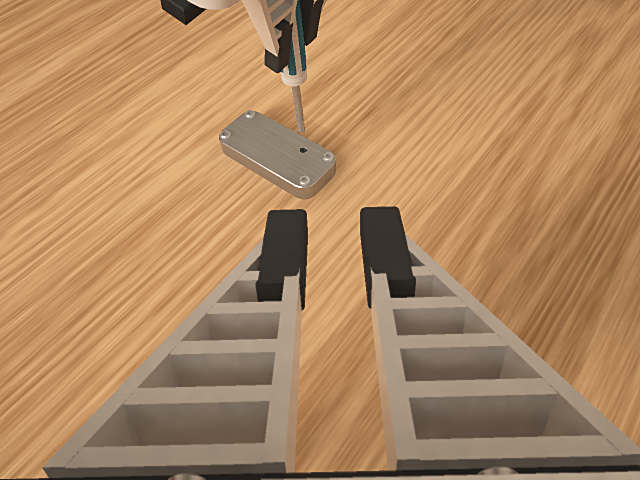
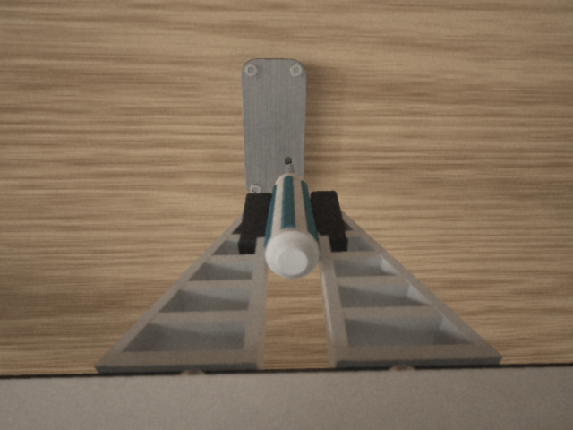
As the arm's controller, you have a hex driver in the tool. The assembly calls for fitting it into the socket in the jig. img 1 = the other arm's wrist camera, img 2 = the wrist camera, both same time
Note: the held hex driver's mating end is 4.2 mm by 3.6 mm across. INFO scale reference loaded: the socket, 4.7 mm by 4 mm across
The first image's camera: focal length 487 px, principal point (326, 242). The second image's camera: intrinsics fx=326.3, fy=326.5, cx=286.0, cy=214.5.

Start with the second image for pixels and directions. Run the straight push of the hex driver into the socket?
Not yet. Swing the hex driver's back end 3° right, pivoting on its tip. Turn it 2° clockwise, as seen from its back end. Then slide it straight in.
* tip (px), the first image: (301, 130)
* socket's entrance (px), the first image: (303, 149)
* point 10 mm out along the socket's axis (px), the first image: (302, 137)
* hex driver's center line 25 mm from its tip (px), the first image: (297, 96)
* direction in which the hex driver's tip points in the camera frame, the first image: [0.05, 0.51, 0.86]
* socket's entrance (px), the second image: (288, 160)
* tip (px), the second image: (290, 167)
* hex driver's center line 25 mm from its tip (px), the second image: (290, 180)
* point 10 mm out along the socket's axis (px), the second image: (289, 164)
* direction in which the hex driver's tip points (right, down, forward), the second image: [0.00, -0.36, 0.93]
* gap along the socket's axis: 15.5 mm
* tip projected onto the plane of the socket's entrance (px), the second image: (288, 160)
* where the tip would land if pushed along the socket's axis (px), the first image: (303, 149)
